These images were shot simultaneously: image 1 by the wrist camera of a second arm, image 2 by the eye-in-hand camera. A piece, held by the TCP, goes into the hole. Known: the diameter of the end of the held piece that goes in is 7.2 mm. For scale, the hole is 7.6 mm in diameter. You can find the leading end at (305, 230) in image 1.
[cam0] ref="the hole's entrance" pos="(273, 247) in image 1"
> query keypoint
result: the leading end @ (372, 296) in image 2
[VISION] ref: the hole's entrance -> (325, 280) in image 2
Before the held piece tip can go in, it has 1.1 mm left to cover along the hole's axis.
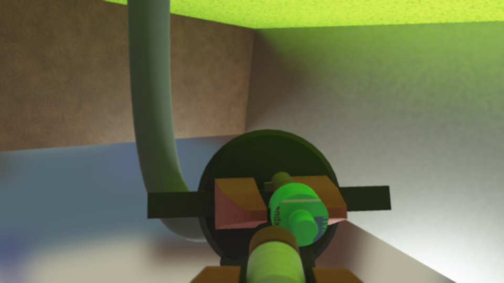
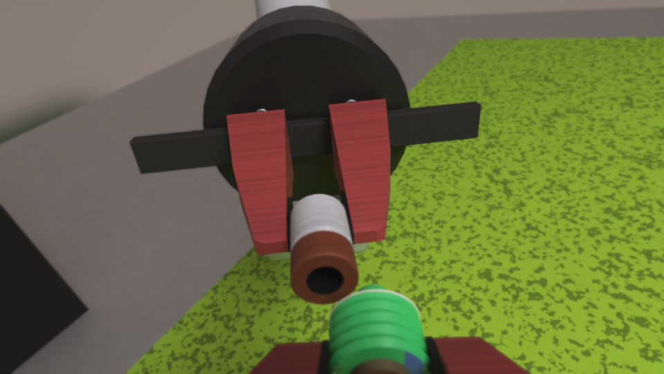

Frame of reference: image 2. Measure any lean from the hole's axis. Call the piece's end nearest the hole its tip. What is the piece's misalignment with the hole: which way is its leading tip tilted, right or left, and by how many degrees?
Right, 6 degrees
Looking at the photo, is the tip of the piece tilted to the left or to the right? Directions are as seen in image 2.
To the right.
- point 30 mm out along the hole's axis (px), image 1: (271, 206)
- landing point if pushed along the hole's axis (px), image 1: (306, 232)
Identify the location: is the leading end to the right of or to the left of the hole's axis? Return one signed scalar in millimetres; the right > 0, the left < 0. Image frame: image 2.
8.9
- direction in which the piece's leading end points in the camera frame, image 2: [0.02, -0.51, 0.86]
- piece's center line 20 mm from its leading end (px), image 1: (292, 203)
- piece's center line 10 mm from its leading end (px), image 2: (375, 337)
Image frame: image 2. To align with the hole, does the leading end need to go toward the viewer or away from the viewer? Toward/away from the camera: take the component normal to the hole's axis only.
toward
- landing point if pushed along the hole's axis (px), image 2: (371, 292)
